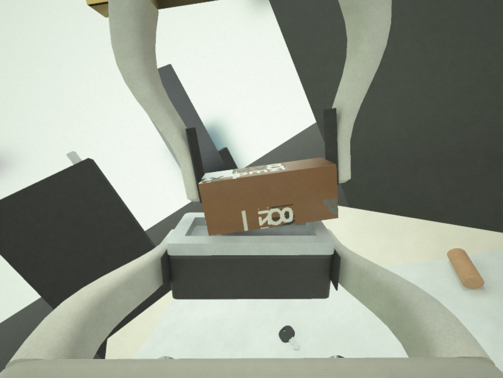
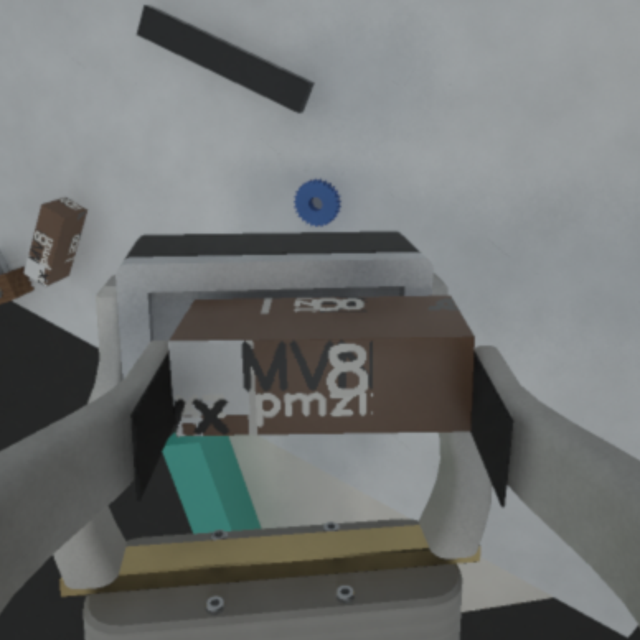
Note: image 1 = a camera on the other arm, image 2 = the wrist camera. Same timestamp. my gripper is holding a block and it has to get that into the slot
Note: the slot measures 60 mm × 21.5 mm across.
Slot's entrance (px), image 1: [250, 225]
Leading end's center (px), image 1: [270, 218]
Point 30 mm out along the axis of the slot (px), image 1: [250, 166]
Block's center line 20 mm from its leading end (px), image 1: [266, 179]
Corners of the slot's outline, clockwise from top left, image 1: [195, 217], [306, 217], [316, 235], [184, 236]
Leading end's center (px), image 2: [323, 338]
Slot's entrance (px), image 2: [279, 332]
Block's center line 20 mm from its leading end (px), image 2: [322, 377]
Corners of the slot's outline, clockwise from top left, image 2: [147, 292], [404, 286], [400, 368], [152, 378]
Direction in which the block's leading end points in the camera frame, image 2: [0.00, -0.25, 0.97]
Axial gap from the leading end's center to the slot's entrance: 4 mm
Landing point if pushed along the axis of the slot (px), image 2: [321, 332]
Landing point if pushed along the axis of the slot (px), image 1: [270, 225]
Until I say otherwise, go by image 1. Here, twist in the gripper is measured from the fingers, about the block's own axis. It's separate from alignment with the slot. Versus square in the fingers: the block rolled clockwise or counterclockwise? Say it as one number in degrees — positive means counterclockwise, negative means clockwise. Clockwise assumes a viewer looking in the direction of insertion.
2
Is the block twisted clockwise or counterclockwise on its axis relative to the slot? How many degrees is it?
Counterclockwise, 2 degrees
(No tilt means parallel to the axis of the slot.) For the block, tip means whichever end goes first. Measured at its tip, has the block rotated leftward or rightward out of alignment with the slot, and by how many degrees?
Rightward, 7°
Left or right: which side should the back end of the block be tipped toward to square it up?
Right
